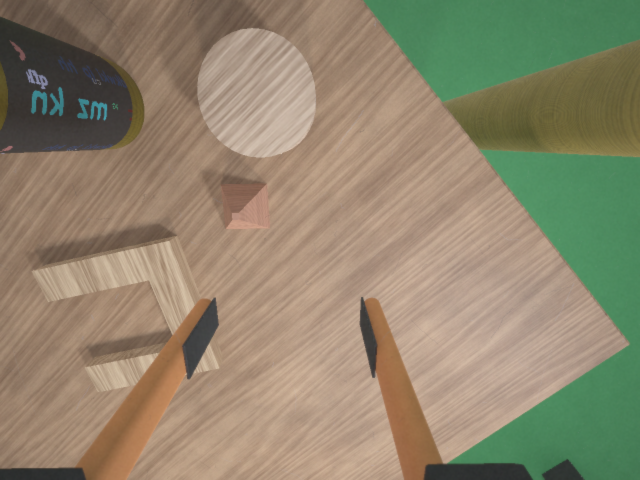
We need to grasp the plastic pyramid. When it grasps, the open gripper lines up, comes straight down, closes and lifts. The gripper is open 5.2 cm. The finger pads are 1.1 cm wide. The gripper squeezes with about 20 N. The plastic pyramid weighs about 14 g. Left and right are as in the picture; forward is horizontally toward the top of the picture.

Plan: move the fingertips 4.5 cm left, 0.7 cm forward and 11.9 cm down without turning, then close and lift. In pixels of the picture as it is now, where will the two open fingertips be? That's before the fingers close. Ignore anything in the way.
(203, 217) and (275, 217)

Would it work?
Yes.
